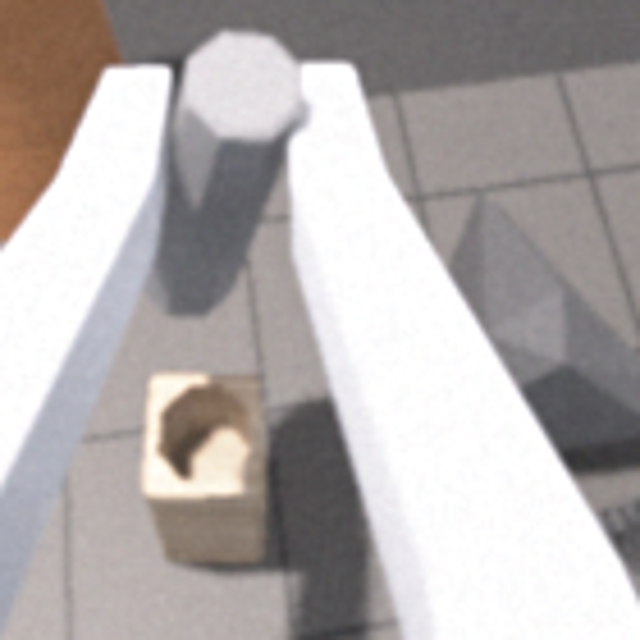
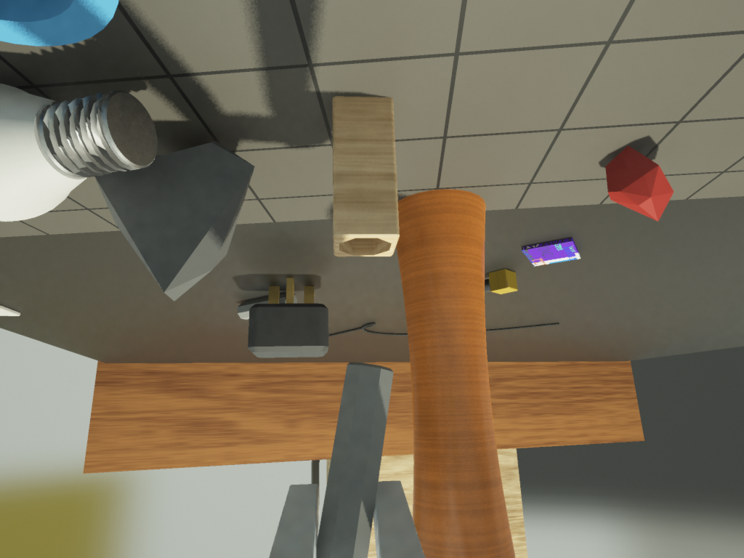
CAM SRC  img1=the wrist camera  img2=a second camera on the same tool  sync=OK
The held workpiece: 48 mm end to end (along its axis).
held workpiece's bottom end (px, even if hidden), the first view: (186, 272)
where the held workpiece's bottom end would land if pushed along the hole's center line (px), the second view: (367, 260)
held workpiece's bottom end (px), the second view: (370, 366)
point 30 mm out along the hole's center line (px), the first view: (191, 352)
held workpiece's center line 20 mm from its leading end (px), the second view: (357, 449)
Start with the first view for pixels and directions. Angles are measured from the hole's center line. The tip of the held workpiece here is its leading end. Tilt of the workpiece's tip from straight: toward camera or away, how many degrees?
Away, 3°
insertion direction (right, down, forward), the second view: [-0.03, -0.96, 0.27]
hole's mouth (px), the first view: (203, 432)
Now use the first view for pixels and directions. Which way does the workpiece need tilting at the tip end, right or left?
Right
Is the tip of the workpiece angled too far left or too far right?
Too far left
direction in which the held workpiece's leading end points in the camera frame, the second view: [0.15, -0.94, 0.29]
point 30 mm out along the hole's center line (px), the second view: (368, 370)
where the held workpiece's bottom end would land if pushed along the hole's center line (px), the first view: (198, 353)
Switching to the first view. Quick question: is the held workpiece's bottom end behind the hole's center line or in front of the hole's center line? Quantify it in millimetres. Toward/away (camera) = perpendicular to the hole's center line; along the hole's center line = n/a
10.6 mm behind
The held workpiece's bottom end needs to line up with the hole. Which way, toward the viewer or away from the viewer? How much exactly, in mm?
10.6 mm toward
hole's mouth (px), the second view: (365, 247)
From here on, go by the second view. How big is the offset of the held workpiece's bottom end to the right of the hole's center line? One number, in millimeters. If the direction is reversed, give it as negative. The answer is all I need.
0.5
